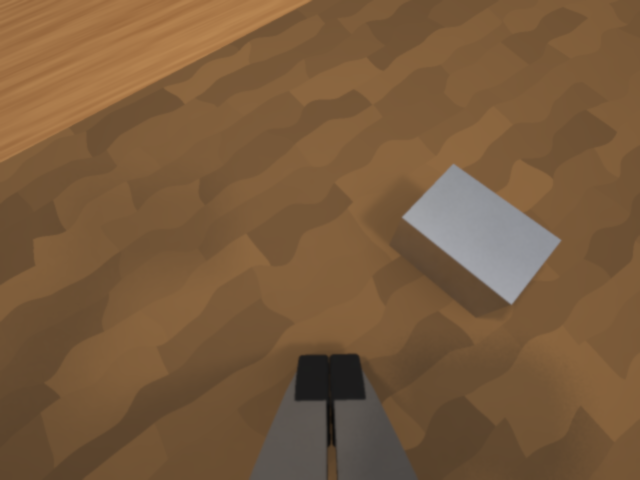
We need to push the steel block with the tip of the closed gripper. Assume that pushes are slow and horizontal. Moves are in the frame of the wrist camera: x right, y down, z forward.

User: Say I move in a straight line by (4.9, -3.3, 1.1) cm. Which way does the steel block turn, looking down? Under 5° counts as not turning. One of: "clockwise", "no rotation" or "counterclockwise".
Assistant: counterclockwise
